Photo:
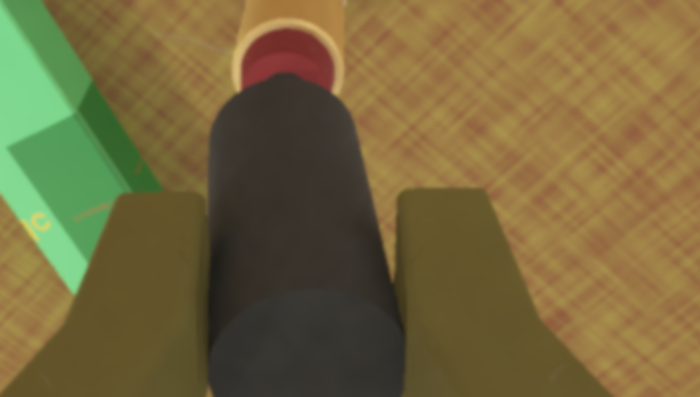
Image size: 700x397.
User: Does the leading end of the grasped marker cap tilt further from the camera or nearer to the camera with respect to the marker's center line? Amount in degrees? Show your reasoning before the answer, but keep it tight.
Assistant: If it were straight, the grasped marker cap would be seen about 26° from end-on
It's seen about 28° from end-on
Its back end leans 28 - 26 = 2° further from the camera, so its leading end points nearer to the camera
=> Nearer, 2 degrees
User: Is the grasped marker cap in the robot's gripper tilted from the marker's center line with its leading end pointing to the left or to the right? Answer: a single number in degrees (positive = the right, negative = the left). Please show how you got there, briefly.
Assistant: Leading end at (283, 144)
30 mm back along its center line: (298, 278)
If it were straight, that would be at (269, 269)
The difference has a component of 30.1 px to the right
At about 9.47 px/mm, that's 30.1 / 9.47 = 3.2 mm
Its back end leans asin(3.2 / 30) = 6° that way, so its leading end points to the left
=> -6
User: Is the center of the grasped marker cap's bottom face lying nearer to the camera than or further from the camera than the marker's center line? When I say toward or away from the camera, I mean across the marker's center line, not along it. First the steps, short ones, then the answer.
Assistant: Leading end at (283, 144), marker at (283, 110)
Gap along the axis ≈ 21.7 mm
Pushed straight on, it lands at (290, 79)
Its miss has a component of 32.0 px nearer to the camera
Scale that way ≈ 6.27 px/mm
Offset = 32.0 / 6.27 = 5.1 mm
=> Nearer
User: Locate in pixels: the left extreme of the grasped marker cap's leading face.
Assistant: (208, 139)
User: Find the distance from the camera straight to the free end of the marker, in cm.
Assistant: 16.7 cm
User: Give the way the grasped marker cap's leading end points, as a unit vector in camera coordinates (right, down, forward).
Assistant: [-0.07, -0.52, 0.85]
